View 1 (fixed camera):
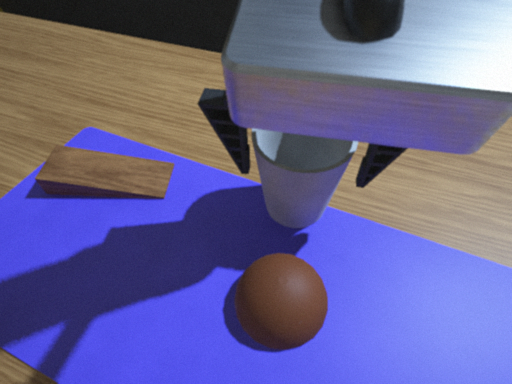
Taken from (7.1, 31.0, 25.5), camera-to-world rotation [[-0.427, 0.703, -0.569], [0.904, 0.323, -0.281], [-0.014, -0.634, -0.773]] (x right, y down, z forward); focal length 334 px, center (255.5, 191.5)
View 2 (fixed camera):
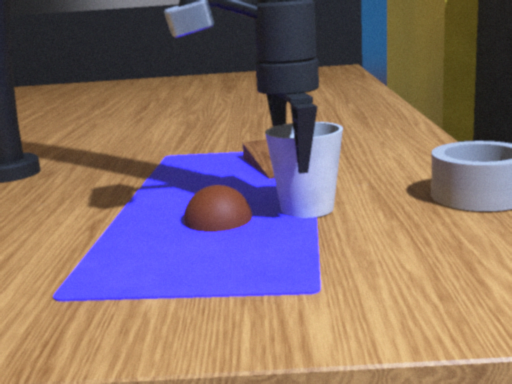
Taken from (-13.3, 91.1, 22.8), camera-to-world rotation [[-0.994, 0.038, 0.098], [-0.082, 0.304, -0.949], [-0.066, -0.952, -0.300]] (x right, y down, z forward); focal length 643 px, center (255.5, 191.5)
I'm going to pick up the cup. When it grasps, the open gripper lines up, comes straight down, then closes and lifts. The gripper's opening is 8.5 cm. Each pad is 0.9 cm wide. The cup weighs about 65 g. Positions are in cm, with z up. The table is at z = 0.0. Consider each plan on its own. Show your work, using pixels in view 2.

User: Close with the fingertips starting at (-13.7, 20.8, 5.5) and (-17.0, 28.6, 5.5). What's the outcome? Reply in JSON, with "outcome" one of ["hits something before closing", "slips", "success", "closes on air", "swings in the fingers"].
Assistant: Open fingertips: (320, 147) and (355, 164)
Their height above the table: 5.5 cm
Way in: clear.
The fingers overlap it by 3.1 cm from their tips.
They meet a corner or a slope.
That's too steep for friction to hold.
Answer: {"outcome": "slips"}

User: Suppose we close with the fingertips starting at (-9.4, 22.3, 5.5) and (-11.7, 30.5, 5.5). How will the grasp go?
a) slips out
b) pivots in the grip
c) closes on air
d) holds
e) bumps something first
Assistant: Open fingertips: (282, 152) and (302, 171)
Their height above the table: 5.5 cm
Way in: clear.
The fingers overlap it by 3.1 cm from their tips.
Width at the pads: 7.3 cm
Once gripped, the pads press on it about 10° from head-on.
Weight: about 65 g
Center of mass: (305, 172), 1.5 cm horizontally from the middle of where it's gripped
The pads can hold that.
Answer: d
